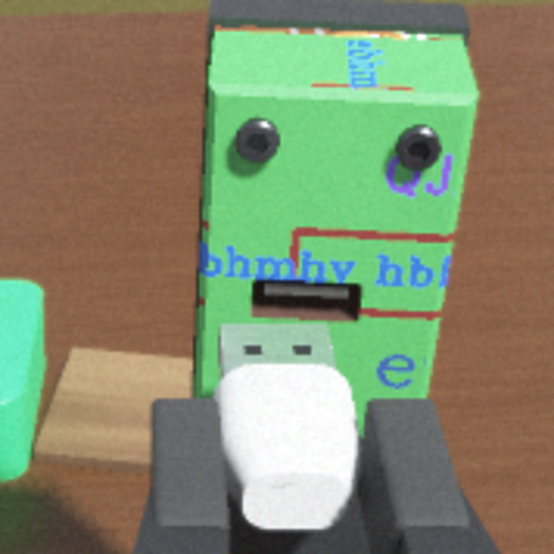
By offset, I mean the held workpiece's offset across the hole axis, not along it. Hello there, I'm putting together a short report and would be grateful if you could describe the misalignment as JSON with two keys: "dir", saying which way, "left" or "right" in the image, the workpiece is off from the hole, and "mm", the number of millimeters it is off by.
{"dir": "left", "mm": 3.8}
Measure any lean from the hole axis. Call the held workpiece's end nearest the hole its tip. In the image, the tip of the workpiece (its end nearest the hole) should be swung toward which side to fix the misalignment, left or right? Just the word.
right
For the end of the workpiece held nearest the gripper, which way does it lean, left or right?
right
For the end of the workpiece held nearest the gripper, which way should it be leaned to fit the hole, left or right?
left
